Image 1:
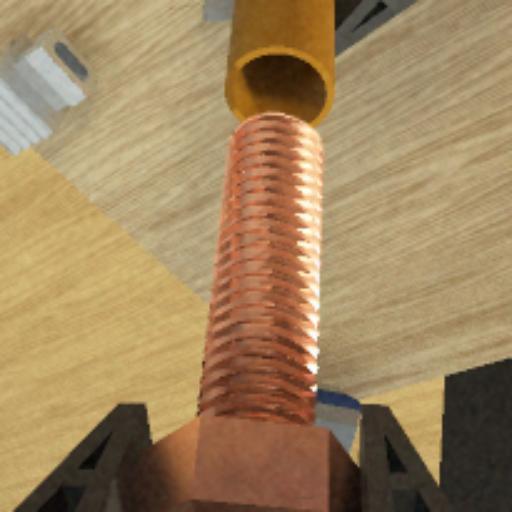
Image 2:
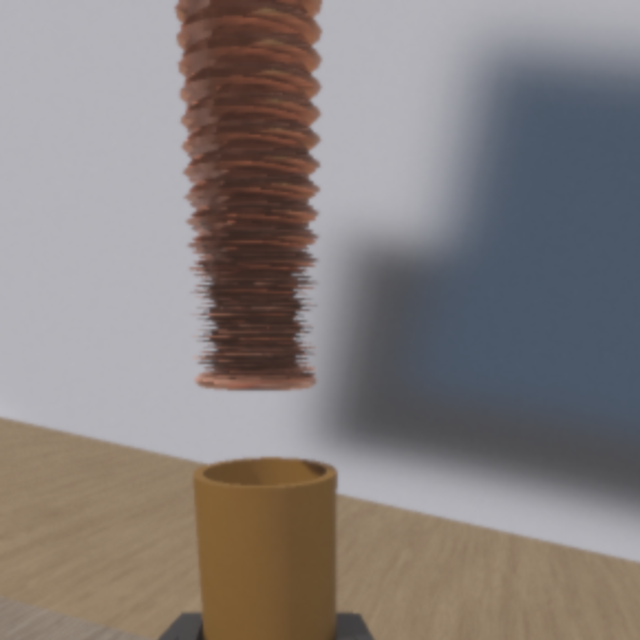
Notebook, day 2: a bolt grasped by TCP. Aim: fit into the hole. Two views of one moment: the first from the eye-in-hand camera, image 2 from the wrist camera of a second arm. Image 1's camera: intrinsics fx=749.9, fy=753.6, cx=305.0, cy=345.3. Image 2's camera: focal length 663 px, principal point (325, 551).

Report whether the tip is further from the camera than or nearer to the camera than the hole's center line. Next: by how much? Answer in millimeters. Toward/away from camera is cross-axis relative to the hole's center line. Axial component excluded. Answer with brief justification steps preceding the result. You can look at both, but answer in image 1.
Image 1: tip at (276, 147), hole at (279, 94)
Image 2: tip at (256, 385), hole at (265, 471)
Let g be the gap along the axis, d the offset away from image 1's camera, and s the offset to the right in image 1
s ≈ -0.1 mm
In image 1 it looks 10.4 mm out along the axis: 0.64 g + 0.77 d = 10.4
In image 2 it looks 13.7 mm out along the axis: 0.98 g + 0.19 d - 0.1 s = 13.7
Solving: g = 13.5 mm, d = 2.3 mm
Answer: 2.3 mm further
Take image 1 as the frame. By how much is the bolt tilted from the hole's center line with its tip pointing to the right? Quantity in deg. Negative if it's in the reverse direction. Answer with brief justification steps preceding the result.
Tip at (276, 147)
50 mm back along its center line: (261, 353)
If it were straight, that would be at (264, 355)
The difference has a component of 3.6 px to the left
At about 5.85 px/mm, that's 3.6 / 5.85 = 0.6 mm
Its tail end leans asin(0.6 / 50) = 1° that way, so its tip points to the right
Answer: 1
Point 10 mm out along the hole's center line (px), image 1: (277, 127)
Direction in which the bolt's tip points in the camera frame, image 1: [0.03, -0.84, 0.54]
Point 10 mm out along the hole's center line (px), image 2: (263, 409)
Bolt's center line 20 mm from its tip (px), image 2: (253, 248)
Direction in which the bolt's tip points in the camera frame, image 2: [-0.01, 0.94, 0.33]
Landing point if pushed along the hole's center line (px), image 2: (259, 468)
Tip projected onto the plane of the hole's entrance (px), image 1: (278, 102)
